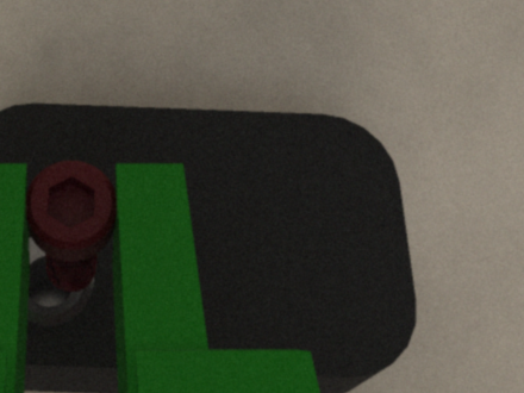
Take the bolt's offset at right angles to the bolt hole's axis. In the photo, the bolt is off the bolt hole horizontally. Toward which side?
The right side
